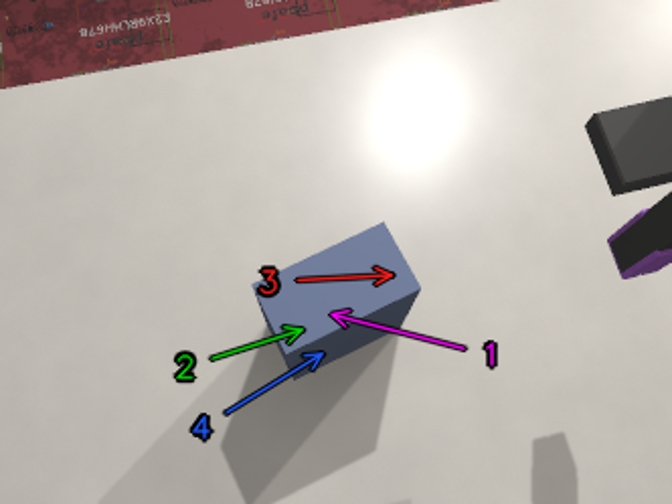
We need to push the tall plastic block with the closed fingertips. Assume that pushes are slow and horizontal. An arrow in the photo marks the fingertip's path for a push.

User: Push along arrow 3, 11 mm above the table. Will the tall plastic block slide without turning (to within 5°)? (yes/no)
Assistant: no

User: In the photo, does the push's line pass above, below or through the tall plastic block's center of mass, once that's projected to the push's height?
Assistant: Above it

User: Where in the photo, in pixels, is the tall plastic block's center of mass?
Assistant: [334, 308]

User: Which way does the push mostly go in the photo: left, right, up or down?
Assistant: right

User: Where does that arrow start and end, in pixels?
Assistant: From [297, 280] to [391, 275]
